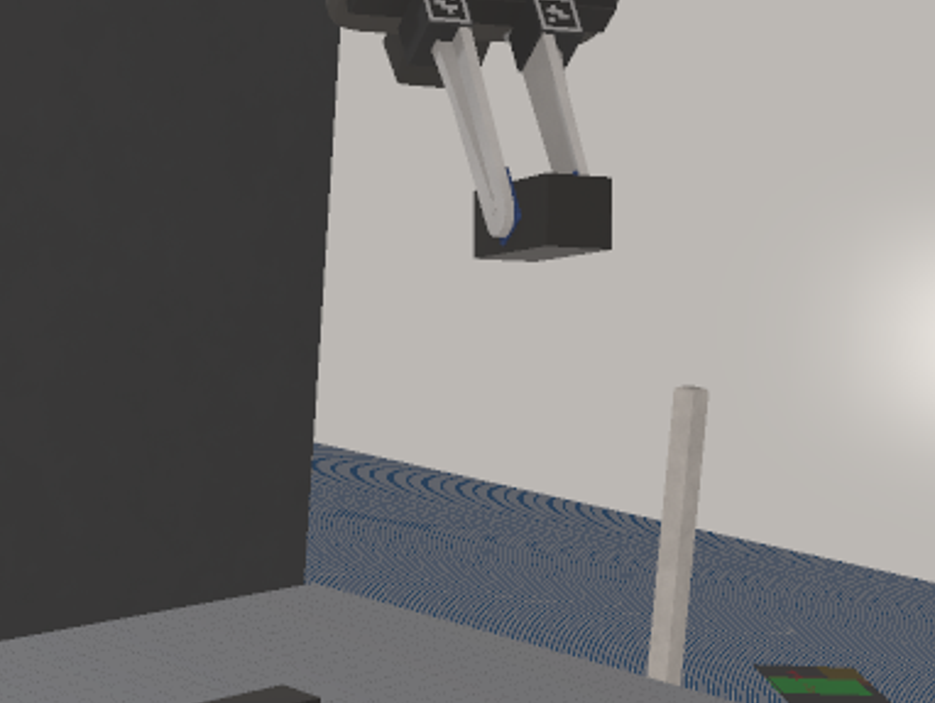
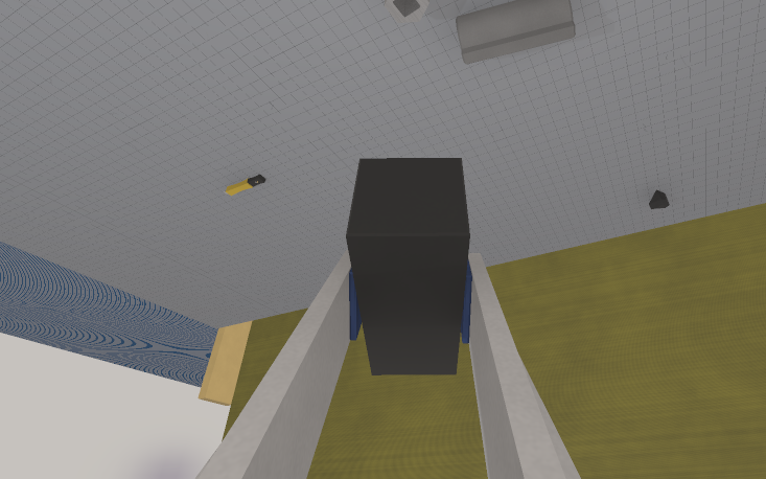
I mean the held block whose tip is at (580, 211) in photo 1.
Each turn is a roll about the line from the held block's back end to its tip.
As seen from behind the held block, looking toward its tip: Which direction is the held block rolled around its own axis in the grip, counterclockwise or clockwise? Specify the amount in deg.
Counterclockwise, 2°
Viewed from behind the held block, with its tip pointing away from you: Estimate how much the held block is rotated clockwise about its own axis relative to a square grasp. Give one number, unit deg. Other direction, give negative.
-2
